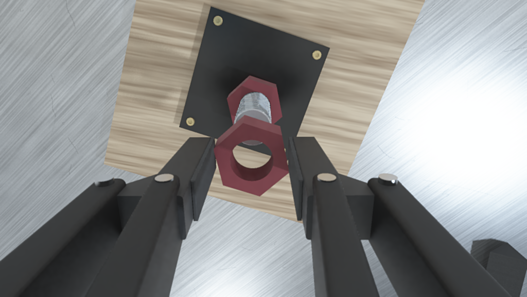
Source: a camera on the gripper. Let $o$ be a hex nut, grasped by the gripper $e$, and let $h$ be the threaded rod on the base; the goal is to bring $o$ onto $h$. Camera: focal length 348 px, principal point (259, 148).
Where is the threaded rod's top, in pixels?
(252, 127)
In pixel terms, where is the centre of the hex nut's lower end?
(252, 149)
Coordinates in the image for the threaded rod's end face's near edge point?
(254, 110)
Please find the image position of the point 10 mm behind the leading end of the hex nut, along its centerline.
(251, 157)
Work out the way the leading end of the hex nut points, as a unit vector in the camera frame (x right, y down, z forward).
[0.00, -0.31, 0.95]
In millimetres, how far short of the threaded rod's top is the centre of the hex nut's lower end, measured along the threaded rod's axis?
1.4 mm
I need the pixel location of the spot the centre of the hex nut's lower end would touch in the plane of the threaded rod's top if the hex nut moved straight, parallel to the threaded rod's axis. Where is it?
(252, 148)
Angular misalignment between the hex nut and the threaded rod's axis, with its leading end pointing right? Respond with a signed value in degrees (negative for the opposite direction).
0
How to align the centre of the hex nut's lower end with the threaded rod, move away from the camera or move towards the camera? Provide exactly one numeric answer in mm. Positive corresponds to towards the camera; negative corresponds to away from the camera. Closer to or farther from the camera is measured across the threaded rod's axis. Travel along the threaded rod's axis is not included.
8.7
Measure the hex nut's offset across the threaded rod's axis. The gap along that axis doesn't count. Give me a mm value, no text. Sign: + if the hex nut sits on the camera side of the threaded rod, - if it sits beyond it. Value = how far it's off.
-8.7
